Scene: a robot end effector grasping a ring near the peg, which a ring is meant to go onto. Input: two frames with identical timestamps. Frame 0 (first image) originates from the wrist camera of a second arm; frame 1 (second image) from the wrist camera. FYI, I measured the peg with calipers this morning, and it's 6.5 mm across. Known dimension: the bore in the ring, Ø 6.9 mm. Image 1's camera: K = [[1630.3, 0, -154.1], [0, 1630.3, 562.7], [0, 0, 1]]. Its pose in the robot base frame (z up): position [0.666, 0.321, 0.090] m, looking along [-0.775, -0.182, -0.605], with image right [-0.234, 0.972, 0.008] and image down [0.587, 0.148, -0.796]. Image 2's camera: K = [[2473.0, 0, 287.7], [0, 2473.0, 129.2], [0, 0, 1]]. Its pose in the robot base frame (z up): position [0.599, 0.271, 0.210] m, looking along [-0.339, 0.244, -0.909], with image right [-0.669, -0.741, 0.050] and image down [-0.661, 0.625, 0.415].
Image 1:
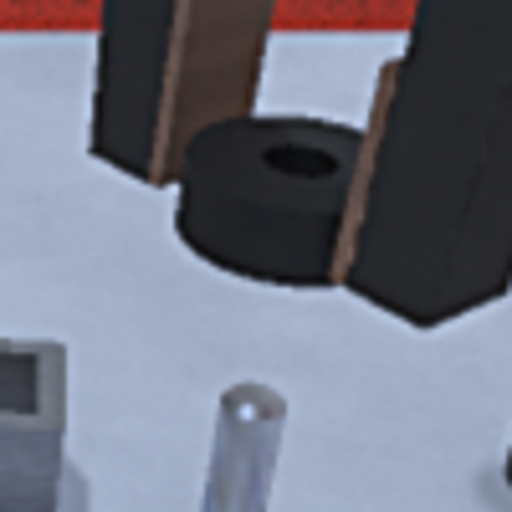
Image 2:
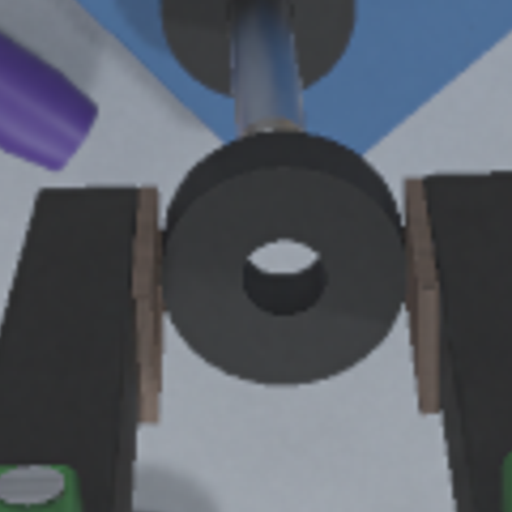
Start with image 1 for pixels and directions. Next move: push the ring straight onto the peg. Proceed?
Yes. It's lined up and straight, so guide it straight on.

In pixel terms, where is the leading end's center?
(284, 236)

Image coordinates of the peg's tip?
(255, 394)

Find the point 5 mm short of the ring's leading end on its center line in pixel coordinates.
(295, 185)

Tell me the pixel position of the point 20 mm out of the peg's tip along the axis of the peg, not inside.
(290, 205)

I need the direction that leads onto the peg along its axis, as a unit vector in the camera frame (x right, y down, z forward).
[-0.01, 0.80, 0.61]

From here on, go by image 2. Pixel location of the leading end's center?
(282, 238)

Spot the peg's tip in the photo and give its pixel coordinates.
(273, 153)

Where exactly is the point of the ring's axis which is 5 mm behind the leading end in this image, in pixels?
(283, 265)

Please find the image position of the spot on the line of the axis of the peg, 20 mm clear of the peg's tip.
(284, 254)

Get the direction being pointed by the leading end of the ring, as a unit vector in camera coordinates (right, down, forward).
[-0.02, -0.42, 0.91]

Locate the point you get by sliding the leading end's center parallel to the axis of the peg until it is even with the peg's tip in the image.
(273, 153)

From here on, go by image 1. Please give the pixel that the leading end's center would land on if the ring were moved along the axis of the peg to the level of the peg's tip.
(255, 394)
